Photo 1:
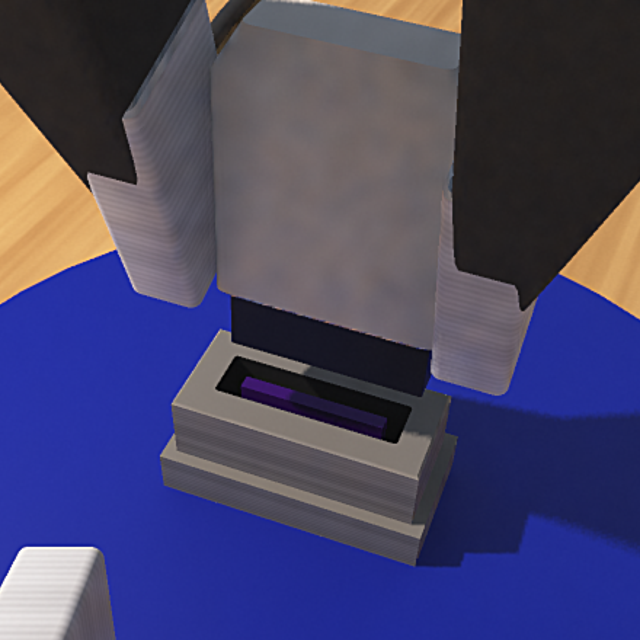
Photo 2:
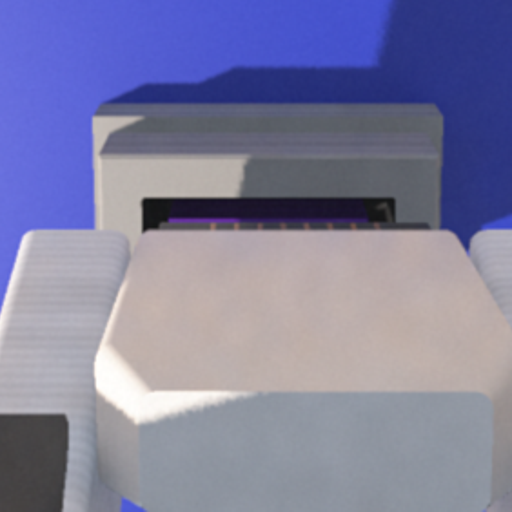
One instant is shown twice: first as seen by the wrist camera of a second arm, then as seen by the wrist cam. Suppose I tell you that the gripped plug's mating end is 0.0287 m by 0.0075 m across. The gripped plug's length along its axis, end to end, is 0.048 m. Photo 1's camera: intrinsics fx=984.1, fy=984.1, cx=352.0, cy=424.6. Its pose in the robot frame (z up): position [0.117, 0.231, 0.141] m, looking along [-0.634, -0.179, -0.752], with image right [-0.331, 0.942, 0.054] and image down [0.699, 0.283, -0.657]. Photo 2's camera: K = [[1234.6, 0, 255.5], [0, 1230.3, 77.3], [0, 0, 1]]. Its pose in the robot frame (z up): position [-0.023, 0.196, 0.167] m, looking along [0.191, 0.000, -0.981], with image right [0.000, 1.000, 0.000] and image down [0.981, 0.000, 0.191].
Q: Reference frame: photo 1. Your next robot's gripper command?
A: Swing the gripped plug's tail end 3° toward the camera, pivoting on its tip. Shift the gripped plug 3 mm left. Then slide it straight in.
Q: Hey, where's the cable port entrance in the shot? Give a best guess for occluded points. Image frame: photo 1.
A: x=313, y=398
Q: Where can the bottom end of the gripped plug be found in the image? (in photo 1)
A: x=333, y=354
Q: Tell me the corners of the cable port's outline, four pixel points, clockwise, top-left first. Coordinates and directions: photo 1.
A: x=235, y=355, x=413, y=407, x=397, y=444, x=214, y=389
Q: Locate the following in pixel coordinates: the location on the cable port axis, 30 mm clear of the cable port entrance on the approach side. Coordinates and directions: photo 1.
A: x=319, y=240
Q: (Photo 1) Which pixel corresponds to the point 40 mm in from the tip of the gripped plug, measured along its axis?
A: x=353, y=95
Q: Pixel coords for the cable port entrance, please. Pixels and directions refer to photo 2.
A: x=268, y=230
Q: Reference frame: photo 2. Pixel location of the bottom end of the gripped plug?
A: x=294, y=256
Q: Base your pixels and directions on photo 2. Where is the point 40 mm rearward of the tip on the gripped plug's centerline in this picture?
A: x=310, y=408
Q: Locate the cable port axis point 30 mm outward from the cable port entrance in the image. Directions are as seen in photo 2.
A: x=271, y=332
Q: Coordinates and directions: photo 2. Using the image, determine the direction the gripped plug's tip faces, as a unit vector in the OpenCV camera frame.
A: [0.00, -0.14, 0.99]
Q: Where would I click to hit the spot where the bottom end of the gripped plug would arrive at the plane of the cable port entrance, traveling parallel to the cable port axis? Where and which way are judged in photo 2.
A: x=291, y=227
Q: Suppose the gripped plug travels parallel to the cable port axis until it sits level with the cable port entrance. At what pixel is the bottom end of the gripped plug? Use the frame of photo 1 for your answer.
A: x=330, y=401
